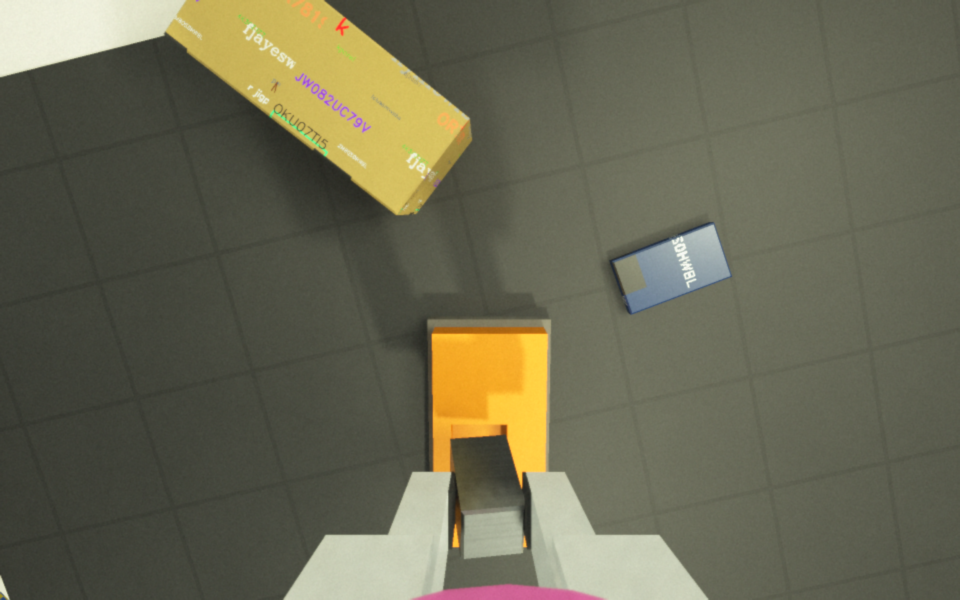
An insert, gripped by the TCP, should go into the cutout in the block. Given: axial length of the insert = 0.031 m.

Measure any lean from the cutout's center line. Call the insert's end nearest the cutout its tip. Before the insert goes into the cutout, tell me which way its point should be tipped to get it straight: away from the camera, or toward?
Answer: Away
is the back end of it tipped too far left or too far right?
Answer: right
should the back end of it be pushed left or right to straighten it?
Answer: left
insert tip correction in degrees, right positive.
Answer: 8
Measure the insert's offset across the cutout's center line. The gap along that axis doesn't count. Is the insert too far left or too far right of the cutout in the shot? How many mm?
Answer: Left, 1 mm
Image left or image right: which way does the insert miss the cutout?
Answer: Image left
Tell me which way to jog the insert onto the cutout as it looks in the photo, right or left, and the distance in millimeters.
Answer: Right, 1 millimeter
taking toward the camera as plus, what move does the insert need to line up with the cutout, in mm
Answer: -8 mm
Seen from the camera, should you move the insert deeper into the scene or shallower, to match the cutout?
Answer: Deeper
